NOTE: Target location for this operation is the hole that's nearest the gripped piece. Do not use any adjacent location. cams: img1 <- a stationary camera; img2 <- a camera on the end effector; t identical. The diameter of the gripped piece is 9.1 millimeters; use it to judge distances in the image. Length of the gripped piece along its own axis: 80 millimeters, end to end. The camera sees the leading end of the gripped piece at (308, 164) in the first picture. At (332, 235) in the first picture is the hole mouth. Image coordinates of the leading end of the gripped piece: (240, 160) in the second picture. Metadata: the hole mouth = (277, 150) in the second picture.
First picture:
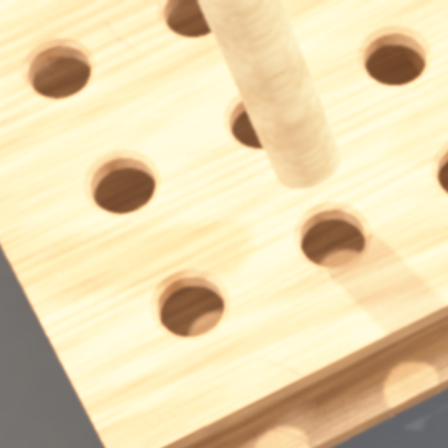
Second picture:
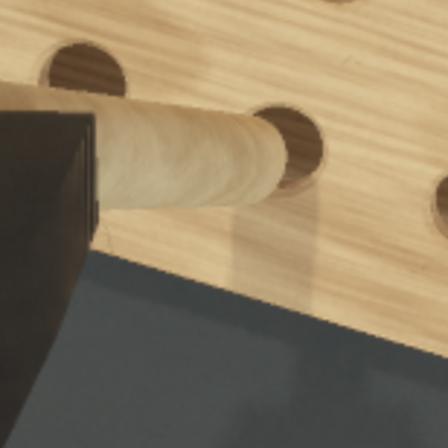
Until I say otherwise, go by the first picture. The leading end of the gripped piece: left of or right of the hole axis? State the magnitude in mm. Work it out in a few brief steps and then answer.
Tip at (308, 164), hole at (332, 235)
Gap along the axis ≈ 13.5 mm
Pushed straight in, it lands at (314, 218)
Its miss has a component of 15.3 px left
Scale that way ≈ 7.15 px/mm
Offset = 15.3 / 7.15 = 2.1 mm
=> left, 2.1 mm
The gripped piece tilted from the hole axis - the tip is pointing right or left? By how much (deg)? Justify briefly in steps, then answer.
Tip at (308, 164)
20 mm back along its center line: (258, 43)
If it were straight, that would be at (297, 71)
The difference has a component of 36.4 px left
At about 8.35 px/mm, that's 36.4 / 8.35 = 4.4 mm
Its back end leans asin(4.4 / 20) = 13° that way, so its tip points right
=> right, 13 degrees
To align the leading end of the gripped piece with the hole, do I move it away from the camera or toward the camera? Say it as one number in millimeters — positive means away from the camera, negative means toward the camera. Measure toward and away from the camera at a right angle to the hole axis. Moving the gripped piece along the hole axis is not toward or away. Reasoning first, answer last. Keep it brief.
The first picture: tip at (308, 164), hole at (332, 235)
The second picture: tip at (240, 160), hole at (277, 150)
Let g be the gap along the axis, d the offset away from the first picture's camera, and s the offset to the right in the first picture
s ≈ -2.1 mm
In the first picture it looks 9.5 mm out along the axis: 0.5 g + 0.86 d + 0.01 s = 9.5
In the second picture it looks 3.0 mm out along the axis: 0.43 g - 0.9 d = 3.0
Solving: g = 13.6 mm, d = 3.2 mm
=> -3.2
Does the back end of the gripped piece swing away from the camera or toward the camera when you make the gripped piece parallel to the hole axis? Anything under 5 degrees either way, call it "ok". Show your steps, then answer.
Tip at (308, 164)
20 mm back along its center line: (258, 43)
If it were straight, that would be at (297, 71)
The difference has a component of 39.0 px away from the camera
At about 6.94 px/mm, that's 39.0 / 6.94 = 5.6 mm
Its back end leans asin(5.6 / 20) = 16° that way, so its tip points toward the camera
=> toward
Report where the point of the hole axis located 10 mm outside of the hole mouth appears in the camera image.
(328, 197)
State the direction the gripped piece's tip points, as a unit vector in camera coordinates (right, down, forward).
[0.26, 0.57, 0.78]
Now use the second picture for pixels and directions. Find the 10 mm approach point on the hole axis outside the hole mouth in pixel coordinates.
(248, 182)
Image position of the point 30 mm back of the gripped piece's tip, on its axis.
(136, 154)
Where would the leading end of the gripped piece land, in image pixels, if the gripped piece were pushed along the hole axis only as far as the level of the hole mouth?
(280, 116)
